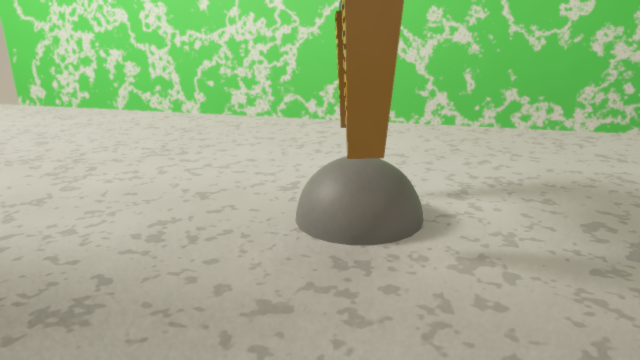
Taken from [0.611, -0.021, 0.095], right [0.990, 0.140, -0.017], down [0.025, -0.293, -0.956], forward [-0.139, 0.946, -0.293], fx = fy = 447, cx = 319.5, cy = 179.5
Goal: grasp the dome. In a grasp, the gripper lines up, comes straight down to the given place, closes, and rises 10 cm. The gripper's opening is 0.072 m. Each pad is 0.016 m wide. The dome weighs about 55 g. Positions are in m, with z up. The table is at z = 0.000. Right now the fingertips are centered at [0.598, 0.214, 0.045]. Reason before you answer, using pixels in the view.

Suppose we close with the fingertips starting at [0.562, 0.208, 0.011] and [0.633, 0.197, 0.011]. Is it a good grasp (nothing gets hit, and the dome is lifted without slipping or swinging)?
Open fingertips: [292, 201] and [425, 212]
Their height above the table: 0.011 m
Way in: clear.
The fingers overlap it by 0.024 m from their tips.
Width at the pads: 0.066 m
Once gripped, the pads press on it about 20° from head-on.
Weight: about 55 g
Center of mass: [358, 196], 0.011 m horizontally from the middle of where it's gripped
The pads can hold that.
Answer: Yes
